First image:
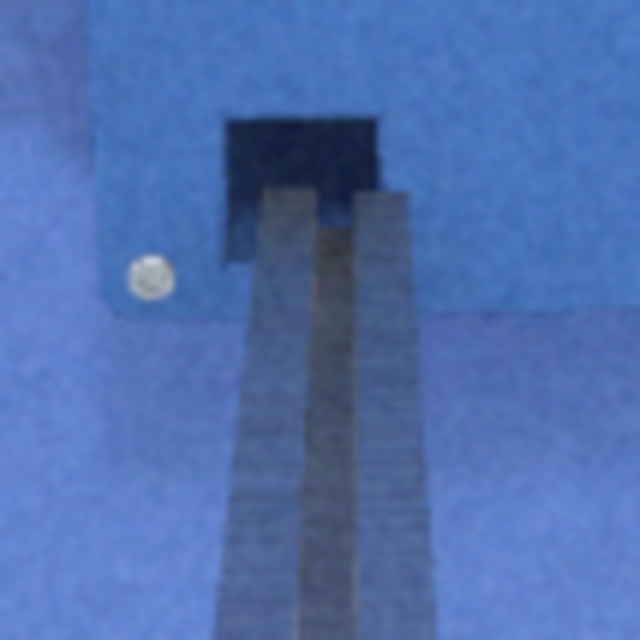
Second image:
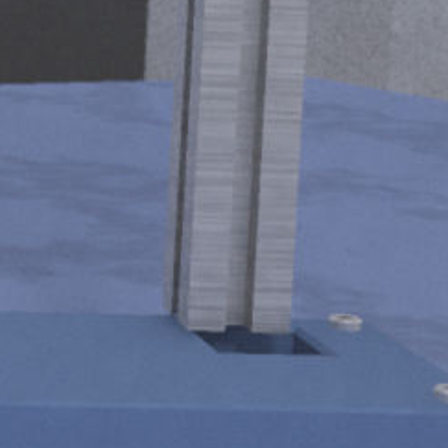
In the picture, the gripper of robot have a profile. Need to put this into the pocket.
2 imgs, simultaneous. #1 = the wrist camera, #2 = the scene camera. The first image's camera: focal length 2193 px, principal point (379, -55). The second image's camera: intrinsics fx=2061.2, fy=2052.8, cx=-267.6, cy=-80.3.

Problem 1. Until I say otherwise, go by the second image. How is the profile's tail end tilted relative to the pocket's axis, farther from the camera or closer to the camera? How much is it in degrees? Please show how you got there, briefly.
If it were straight, the profile would be seen about 77° from end-on
It's seen about 77° from end-on
Its tail end leans 77 - 77 = 0°
So: 0 degrees
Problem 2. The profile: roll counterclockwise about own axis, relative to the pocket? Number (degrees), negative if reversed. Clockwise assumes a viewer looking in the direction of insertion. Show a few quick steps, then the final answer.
Across its tip, its midline runs from (174, 317) to (274, 321)
Matched to the pocket, that would run from (174, 318) to (273, 320)
So it's rolled about 2° clockwise
So: -2
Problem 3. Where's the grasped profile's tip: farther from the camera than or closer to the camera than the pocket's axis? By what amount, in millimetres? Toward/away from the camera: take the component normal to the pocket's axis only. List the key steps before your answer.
The second image: tip at (224, 319), pocket at (259, 339)
The first image: tip at (334, 257), pocket at (302, 194)
Let g be the gap along the axis, d the offset away from the second image's camera, and s the offset to the right in the second image
s ≈ -5.1 mm
In the second image it looks 2.3 mm out along the axis: 0.97 g + 0.23 d = 2.3
In the first image it looks 6.3 mm out along the axis: 0.36 g + 0.9 d - 0.23 s = 6.3
Solving: g = 1.1 mm, d = 5.2 mm
So: farther, 5.2 mm
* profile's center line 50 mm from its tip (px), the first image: (329, 495)
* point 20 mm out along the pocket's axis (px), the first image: (297, 271)
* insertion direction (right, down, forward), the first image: [-0.01, -0.25, 0.97]
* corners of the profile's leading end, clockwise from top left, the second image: (161, 305), (259, 309), (289, 333), (187, 330)
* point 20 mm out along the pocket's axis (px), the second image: (266, 203)
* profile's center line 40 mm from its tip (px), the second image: (238, 52)
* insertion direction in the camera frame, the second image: [-0.04, 1.00, 0.05]
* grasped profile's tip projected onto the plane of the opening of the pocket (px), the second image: (223, 327)
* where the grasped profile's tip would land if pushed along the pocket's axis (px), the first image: (334, 252)
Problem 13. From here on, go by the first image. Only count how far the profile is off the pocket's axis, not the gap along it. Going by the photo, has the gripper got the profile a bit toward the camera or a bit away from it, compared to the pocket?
A bit away from the camera, 6.3 mm.
